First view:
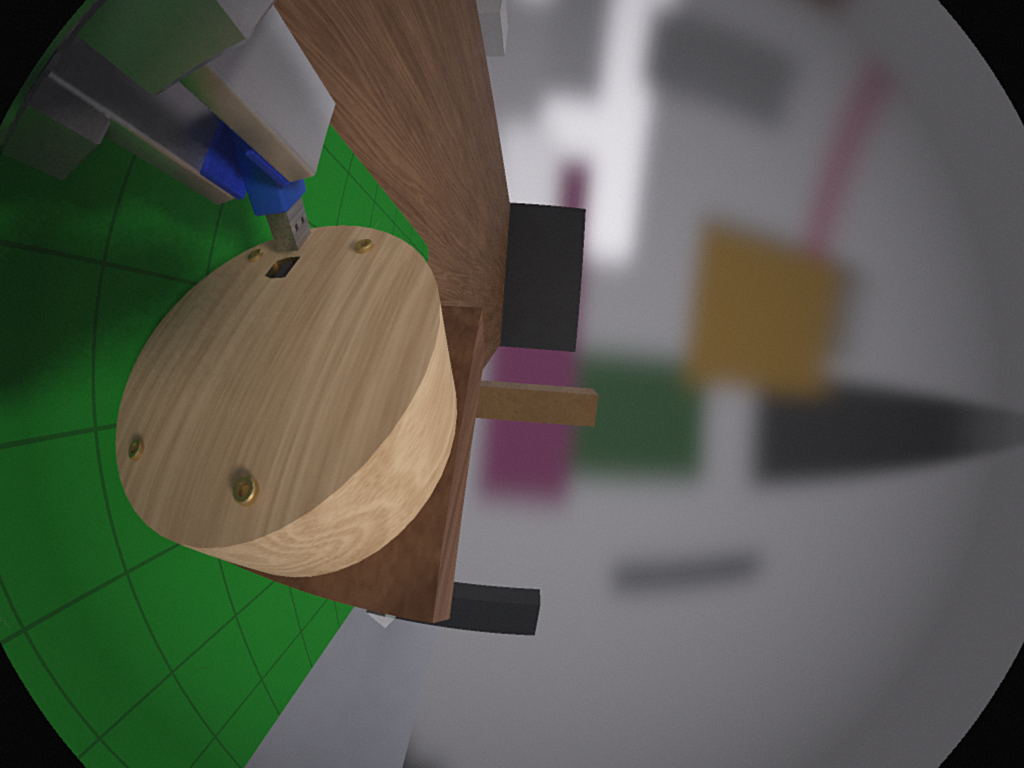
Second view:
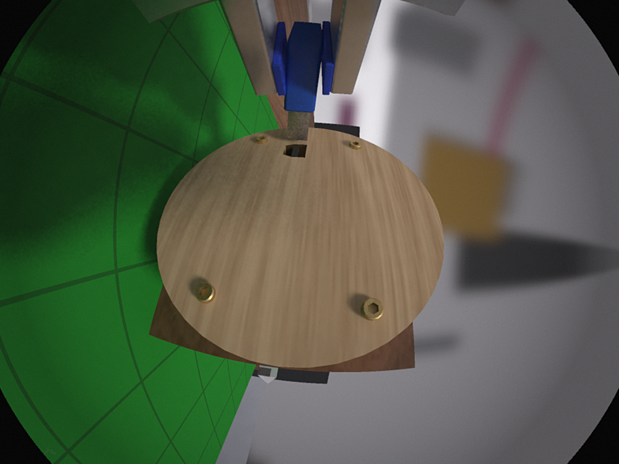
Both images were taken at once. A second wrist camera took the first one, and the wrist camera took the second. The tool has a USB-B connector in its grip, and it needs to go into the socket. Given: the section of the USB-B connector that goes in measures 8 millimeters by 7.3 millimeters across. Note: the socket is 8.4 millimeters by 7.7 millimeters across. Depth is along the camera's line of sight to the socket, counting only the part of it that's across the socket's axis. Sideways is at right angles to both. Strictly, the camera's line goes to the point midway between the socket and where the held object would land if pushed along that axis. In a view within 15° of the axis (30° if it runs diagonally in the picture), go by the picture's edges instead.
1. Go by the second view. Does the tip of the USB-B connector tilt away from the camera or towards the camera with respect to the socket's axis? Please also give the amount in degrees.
Away, 0.6°
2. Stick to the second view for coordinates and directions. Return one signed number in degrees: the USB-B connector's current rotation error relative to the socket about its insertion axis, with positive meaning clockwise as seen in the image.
-4.2
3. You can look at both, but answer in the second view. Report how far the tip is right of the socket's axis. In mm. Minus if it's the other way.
0.9
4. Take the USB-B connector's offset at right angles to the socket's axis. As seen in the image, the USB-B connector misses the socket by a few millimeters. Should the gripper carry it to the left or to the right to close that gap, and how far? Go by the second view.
To the left, 0.9 mm
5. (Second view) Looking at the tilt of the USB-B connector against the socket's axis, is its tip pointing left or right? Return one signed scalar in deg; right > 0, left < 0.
-4.0
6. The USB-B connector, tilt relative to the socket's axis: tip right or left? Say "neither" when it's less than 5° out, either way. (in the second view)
neither
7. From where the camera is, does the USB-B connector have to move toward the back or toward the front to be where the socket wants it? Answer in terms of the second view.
front
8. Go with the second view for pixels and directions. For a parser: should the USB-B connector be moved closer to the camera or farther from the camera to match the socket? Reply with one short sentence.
It should be moved closer to the camera.
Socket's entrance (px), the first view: [281, 267]
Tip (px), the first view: [293, 243]
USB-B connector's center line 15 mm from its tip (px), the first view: [278, 192]
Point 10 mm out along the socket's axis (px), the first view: [266, 234]
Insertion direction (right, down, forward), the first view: [-0.03, 0.58, 0.82]
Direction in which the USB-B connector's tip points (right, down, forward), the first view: [-0.10, 0.57, 0.82]
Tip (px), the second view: [297, 135]
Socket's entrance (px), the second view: [295, 150]
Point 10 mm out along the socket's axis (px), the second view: [294, 125]
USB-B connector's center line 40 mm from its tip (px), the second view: [307, 26]
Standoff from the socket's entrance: 1.9 mm
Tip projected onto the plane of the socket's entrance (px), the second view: [297, 139]
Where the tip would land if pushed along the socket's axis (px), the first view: [295, 248]
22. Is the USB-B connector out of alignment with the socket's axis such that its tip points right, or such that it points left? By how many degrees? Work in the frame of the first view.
Left, 2.9°
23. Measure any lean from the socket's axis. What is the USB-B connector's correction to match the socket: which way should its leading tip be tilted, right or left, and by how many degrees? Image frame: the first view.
Right, 2.9 degrees
